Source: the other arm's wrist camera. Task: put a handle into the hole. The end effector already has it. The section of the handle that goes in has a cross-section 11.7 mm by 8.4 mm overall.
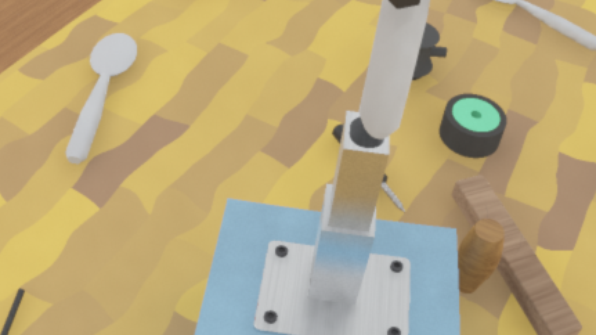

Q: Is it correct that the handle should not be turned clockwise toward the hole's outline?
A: No

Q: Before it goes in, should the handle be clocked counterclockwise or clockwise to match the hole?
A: clockwise

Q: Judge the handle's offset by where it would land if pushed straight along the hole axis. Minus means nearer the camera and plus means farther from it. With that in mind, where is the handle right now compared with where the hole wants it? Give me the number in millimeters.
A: -29.0 mm

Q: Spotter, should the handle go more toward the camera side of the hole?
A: No

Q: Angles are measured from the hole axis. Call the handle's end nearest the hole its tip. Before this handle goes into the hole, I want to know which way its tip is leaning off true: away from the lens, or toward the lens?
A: Toward the lens
